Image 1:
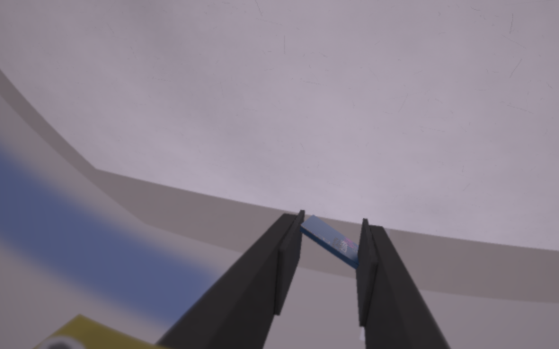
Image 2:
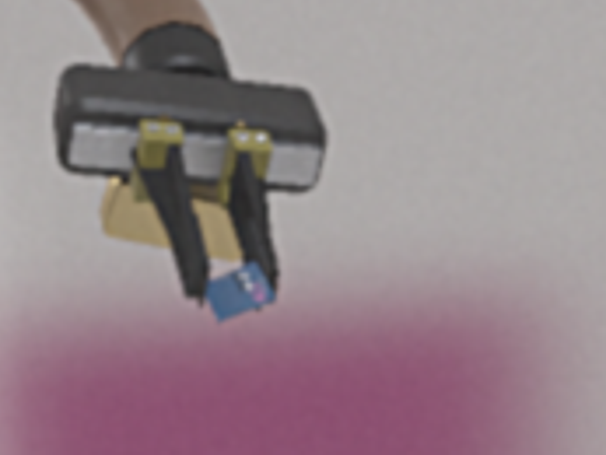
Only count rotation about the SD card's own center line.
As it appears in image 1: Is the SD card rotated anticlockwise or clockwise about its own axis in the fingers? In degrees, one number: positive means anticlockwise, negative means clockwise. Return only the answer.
-27
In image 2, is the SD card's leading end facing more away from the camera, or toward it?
Toward
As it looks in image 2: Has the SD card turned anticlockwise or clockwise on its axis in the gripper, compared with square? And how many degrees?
27 degrees anticlockwise
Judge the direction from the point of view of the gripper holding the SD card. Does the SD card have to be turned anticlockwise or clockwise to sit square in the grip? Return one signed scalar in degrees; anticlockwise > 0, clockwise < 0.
27
